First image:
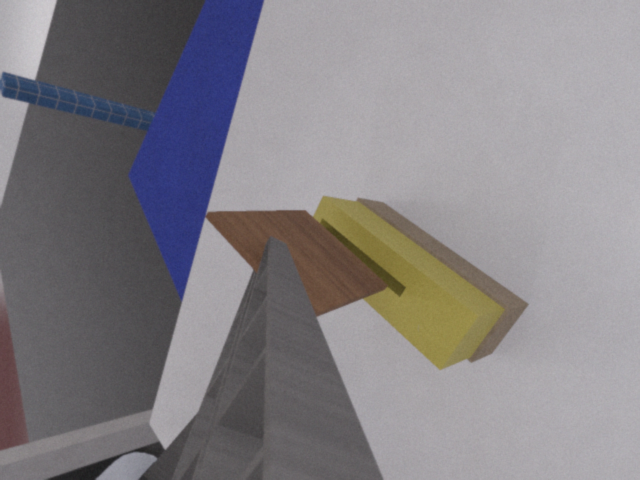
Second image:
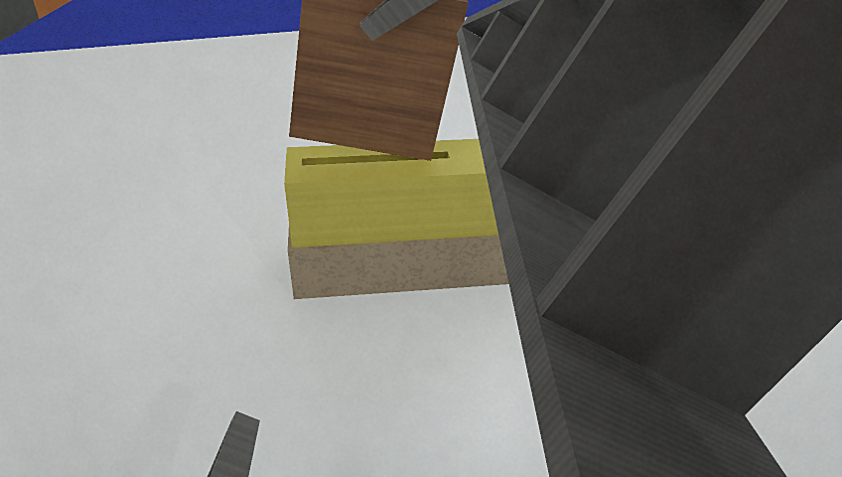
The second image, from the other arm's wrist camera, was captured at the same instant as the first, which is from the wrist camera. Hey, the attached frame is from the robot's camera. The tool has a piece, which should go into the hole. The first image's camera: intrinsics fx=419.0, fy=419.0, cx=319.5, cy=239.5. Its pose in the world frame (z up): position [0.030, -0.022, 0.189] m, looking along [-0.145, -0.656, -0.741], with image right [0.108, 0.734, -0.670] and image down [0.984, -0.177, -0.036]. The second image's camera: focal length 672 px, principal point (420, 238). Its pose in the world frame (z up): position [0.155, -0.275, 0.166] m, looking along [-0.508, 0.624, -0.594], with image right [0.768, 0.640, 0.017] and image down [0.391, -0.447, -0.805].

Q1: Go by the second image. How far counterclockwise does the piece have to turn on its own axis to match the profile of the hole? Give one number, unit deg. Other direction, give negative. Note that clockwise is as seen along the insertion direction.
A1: 6.5
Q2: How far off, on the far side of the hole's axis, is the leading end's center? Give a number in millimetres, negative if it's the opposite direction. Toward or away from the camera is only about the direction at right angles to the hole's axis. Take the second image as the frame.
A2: -0.4
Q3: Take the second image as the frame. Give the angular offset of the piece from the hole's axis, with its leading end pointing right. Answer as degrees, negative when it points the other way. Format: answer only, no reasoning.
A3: -10.4
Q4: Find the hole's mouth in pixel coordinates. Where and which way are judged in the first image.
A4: (358, 254)
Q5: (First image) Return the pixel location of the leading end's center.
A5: (343, 247)
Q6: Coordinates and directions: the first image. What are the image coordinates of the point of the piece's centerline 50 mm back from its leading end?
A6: (262, 261)
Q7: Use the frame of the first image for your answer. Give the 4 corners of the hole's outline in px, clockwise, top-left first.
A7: (322, 217), (406, 287), (399, 297), (317, 226)
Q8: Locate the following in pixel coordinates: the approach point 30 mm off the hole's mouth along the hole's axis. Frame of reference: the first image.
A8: (308, 253)
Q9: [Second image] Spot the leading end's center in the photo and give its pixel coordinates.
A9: (361, 147)
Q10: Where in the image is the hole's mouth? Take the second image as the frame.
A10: (376, 158)
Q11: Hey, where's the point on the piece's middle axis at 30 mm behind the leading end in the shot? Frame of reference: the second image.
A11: (374, 65)
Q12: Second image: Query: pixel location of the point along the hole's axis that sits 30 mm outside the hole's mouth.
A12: (374, 76)
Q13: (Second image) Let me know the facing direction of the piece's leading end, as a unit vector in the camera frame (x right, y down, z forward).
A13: [-0.20, 0.80, 0.57]
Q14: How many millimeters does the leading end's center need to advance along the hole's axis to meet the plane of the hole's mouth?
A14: 4.6 mm
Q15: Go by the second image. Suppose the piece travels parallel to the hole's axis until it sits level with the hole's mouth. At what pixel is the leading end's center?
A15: (361, 159)
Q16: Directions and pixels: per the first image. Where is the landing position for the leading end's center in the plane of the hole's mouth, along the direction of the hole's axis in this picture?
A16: (349, 247)
